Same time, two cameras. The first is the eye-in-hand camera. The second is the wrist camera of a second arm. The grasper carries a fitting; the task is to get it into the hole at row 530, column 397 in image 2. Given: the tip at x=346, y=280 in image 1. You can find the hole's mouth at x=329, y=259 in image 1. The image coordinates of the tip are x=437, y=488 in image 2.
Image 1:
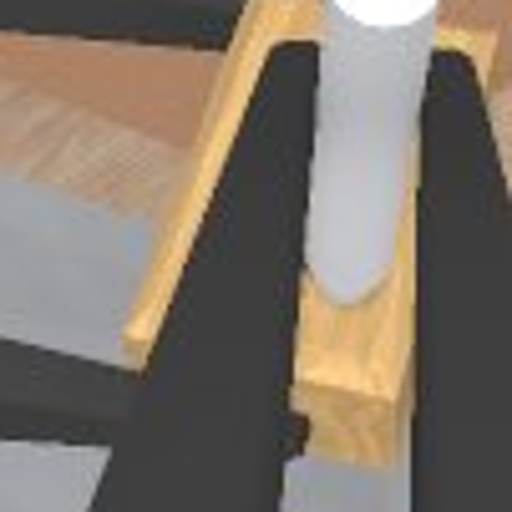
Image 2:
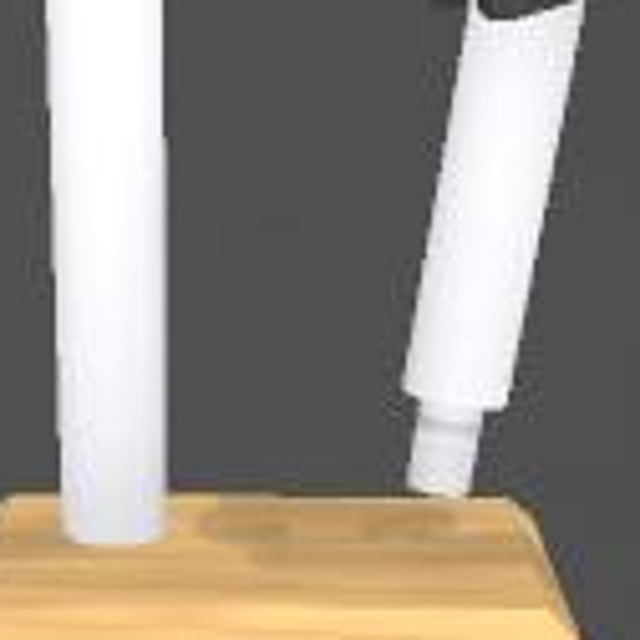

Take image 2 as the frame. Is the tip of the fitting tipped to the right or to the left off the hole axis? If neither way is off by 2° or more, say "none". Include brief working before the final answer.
Tip at x=437, y=488
30 mm back along its center line: x=508, y=102
If it were straight, that would be at x=459, y=102
The difference has a component of 50.5 px to the right
At about 13.59 px/mm, that's 50.5 / 13.59 = 3.7 mm
Its tail end leans asin(3.7 / 30) = 7° that way, so its tip points to the left
So: left

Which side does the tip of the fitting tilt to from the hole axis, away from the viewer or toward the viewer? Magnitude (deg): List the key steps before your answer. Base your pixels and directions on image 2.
If it were straight, the fitting would be seen about 70° from end-on
It's seen about 77° from end-on
Its tail end leans 77 - 70 = 7° away from the viewer, so its tip points toward the viewer
So: toward, 7°

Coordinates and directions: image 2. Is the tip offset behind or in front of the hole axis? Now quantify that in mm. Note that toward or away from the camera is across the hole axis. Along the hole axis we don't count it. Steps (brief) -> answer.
Image 2: tip at x=437, y=488, hole at x=397, y=530
Image 1: tip at x=346, y=280, hole at x=329, y=259
Let g be the gap along the axis, d the offset away from image 2's camera, and s the offset to the right in image 2
s ≈ 3.0 mm
In image 2 it looks 3.5 mm out along the axis: 0.93 g + 0.36 d = 3.5
In image 1 it looks 1.6 mm across the axis (right is positive): 0.92 d - 0.4 s = 1.6
Solving: g = 2.6 mm, d = 3.0 mm
So: behind, 3.0 mm
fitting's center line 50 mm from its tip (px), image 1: x=375, y=51
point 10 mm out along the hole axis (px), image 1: x=326, y=208
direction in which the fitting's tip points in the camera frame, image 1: [-0.04, 0.45, 0.89]
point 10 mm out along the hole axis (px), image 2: x=403, y=409
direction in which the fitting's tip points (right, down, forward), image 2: [-0.14, 0.93, 0.34]
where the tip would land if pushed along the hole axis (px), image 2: x=435, y=518
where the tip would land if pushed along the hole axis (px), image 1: x=346, y=293
